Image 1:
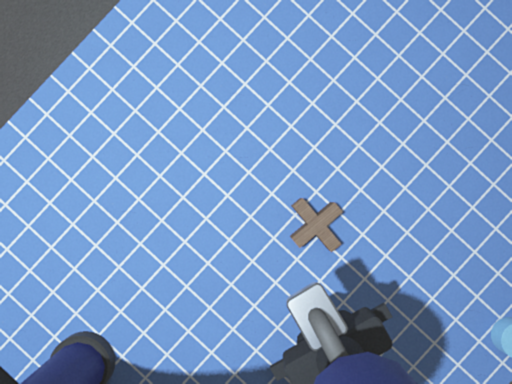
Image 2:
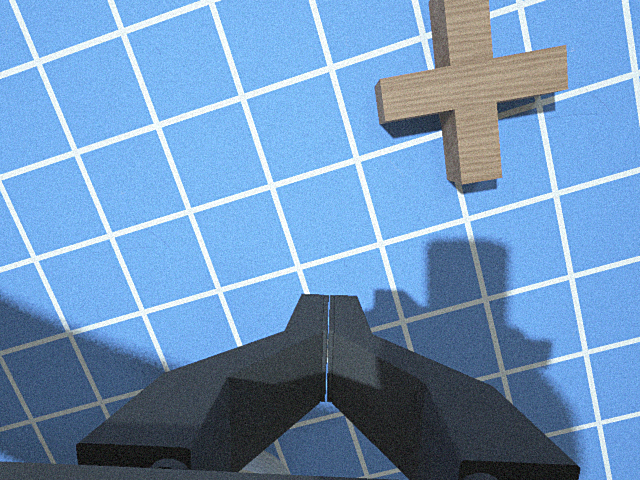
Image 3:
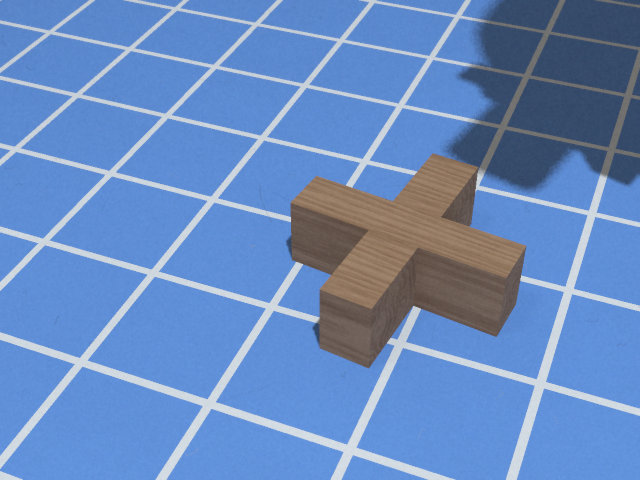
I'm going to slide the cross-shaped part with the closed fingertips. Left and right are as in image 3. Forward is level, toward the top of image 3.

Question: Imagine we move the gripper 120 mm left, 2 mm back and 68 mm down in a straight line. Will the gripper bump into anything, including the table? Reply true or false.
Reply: false
